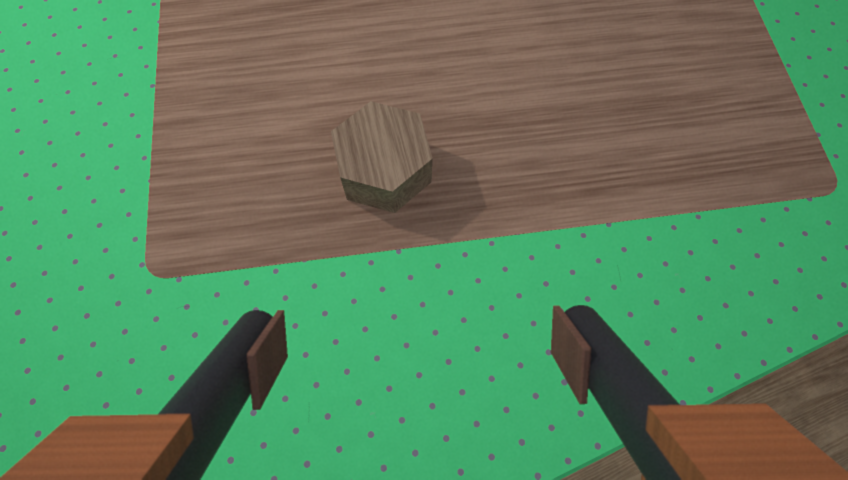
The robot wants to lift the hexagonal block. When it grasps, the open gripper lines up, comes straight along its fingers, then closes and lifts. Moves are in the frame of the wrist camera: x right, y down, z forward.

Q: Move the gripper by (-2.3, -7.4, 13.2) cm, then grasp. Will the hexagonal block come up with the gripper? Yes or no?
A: Yes

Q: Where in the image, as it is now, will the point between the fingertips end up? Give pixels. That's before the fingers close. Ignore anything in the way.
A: (379, 158)
